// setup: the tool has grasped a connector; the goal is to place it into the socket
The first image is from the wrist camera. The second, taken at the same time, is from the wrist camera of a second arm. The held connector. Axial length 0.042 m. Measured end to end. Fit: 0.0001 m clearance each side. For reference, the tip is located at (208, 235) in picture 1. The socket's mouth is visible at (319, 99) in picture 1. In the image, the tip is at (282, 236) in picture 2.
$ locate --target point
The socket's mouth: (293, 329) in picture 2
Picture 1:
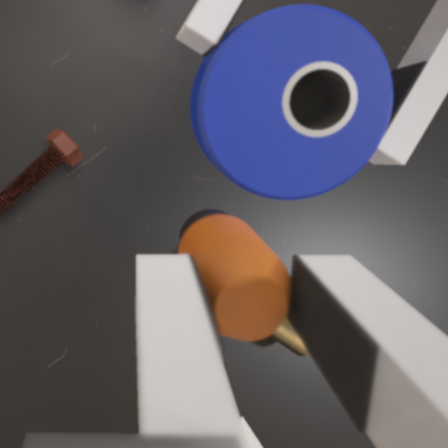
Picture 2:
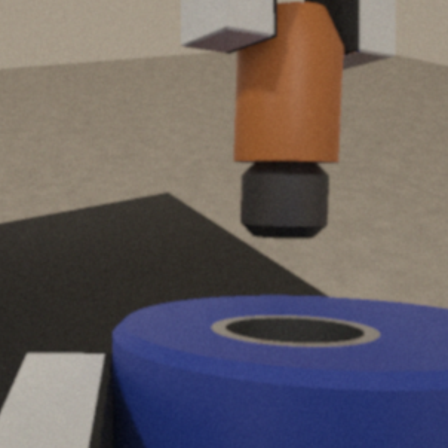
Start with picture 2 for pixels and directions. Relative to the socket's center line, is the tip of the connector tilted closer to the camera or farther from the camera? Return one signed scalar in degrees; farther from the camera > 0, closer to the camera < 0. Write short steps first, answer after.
If it were straight, the connector would be seen about 87° from end-on
It's seen about 86° from end-on
Its back end leans 87 - 86 = 1° closer to the camera, so its tip points farther from the camera
So: 1

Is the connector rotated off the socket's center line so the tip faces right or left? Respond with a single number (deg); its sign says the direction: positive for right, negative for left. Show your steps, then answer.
Tip at (282, 236)
30 mm back along its center line: (288, 75)
If it were straight, that would be at (285, 76)
The difference has a component of 2.8 px right
At about 5.48 px/mm, that's 2.8 / 5.48 = 0.5 mm
Its back end leans asin(0.5 / 30) = 1° that way, so its tip points left
So: -1

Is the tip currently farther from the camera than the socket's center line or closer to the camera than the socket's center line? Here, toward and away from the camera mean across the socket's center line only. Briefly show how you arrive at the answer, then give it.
Picture 2: tip at (282, 236), socket at (293, 329)
Picture 1: tip at (208, 235), socket at (319, 99)
Let g be the gap along the axis, d the offset away from picture 2's camera, and s the offset to the right in picture 2
s ≈ -1.8 mm
In picture 2 it looks 17.3 mm out along the axis: 0.98 g + 0.18 d = 17.3
In picture 1 it looks 38.1 mm across the axis (down is positive): 0.79 d - 0.61 s = 38.1
Solving: g = 9.1 mm, d = 46.8 mm
So: farther
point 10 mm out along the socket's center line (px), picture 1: (336, 101)
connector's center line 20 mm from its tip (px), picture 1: (224, 263)
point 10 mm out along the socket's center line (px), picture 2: (294, 247)
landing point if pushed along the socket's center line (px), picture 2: (282, 284)
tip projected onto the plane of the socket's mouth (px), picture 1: (202, 225)
